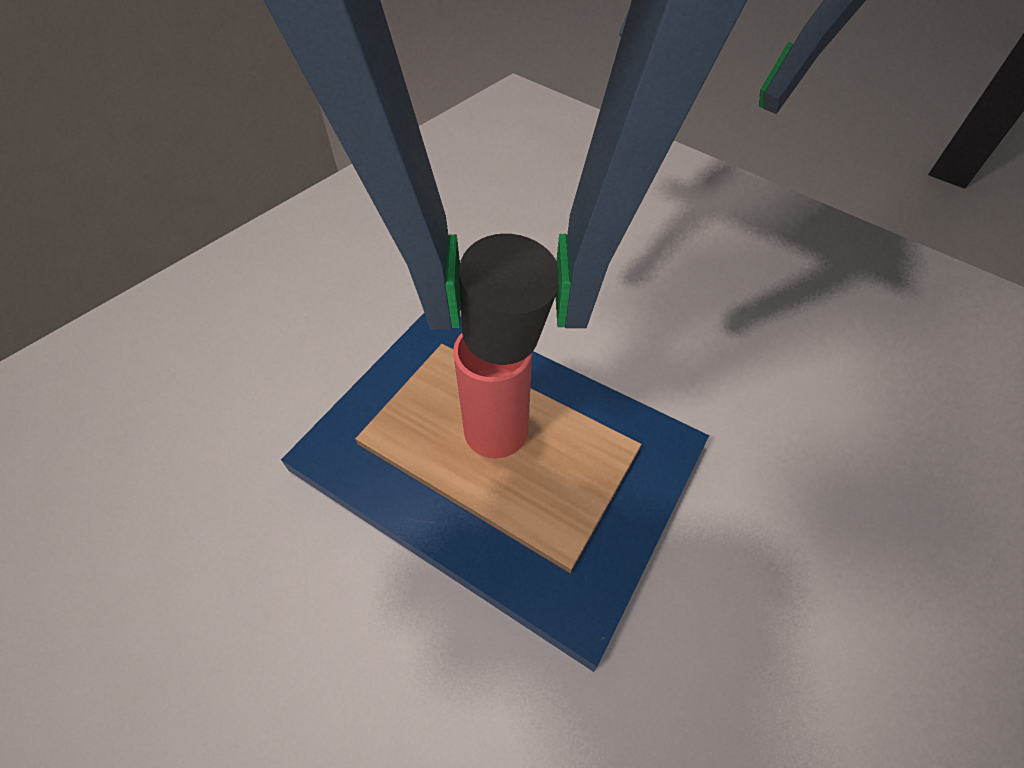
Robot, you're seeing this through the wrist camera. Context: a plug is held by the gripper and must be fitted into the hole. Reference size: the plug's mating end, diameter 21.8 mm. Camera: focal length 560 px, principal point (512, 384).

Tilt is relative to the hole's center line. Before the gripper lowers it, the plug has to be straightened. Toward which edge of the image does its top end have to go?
Left

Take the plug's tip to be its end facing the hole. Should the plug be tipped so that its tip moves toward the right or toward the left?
Its tip should move toward the right.

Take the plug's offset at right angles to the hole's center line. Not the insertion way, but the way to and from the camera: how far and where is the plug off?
16 mm too close to the camera

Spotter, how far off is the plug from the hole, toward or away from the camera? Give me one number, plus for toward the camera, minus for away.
+16 mm

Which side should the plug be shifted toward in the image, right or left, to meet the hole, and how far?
Left, 3 mm

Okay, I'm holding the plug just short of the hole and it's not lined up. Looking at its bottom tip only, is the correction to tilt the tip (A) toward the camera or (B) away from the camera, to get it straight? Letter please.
A
